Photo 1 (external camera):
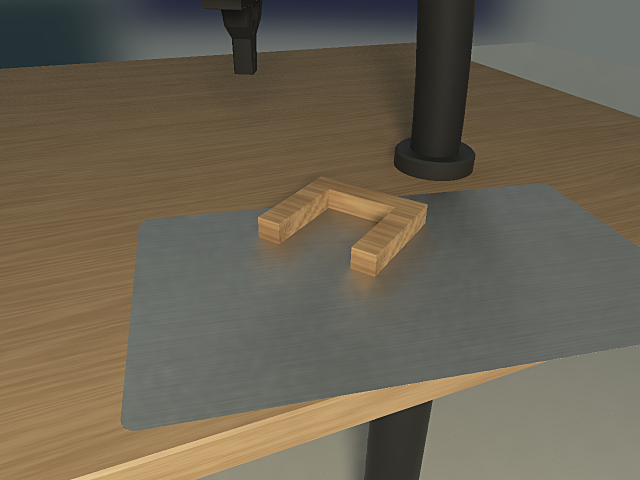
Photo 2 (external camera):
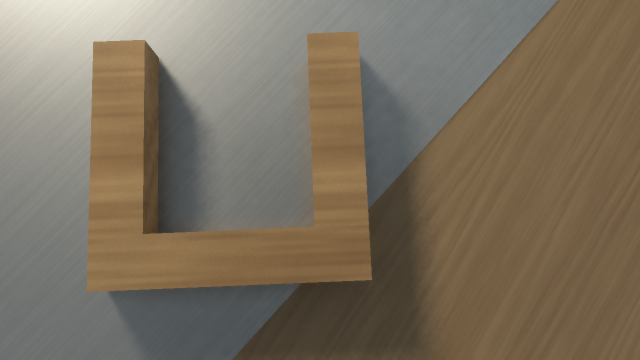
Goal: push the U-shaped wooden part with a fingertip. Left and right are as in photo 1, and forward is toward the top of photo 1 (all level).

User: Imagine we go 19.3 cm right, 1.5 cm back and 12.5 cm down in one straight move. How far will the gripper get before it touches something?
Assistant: All the way
